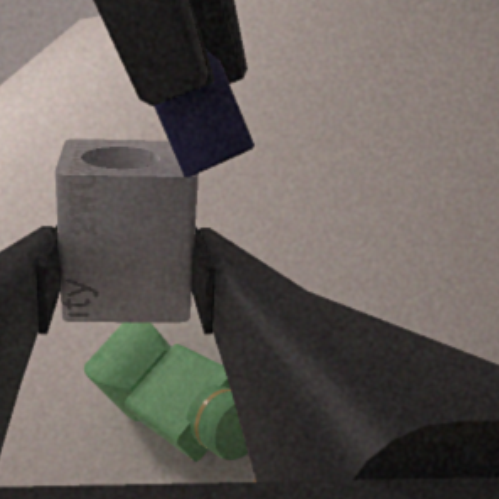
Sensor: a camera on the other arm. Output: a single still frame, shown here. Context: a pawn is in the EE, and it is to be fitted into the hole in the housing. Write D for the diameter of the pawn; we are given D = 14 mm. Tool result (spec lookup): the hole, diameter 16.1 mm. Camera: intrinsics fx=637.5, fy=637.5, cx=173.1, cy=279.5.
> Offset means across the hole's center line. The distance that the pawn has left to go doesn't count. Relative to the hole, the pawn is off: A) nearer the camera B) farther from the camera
A
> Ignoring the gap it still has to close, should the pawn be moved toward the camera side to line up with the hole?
No
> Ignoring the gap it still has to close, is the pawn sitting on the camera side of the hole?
Yes
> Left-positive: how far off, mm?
-19.2 mm
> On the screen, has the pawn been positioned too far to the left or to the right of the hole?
It has been positioned too far to the right.
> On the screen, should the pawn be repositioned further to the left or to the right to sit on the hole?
It should be repositioned further to the left.
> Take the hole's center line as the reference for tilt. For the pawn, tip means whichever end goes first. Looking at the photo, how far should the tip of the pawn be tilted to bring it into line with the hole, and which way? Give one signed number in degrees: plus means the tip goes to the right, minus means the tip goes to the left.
-26°
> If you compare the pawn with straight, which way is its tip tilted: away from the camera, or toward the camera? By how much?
Toward the camera, 18 degrees
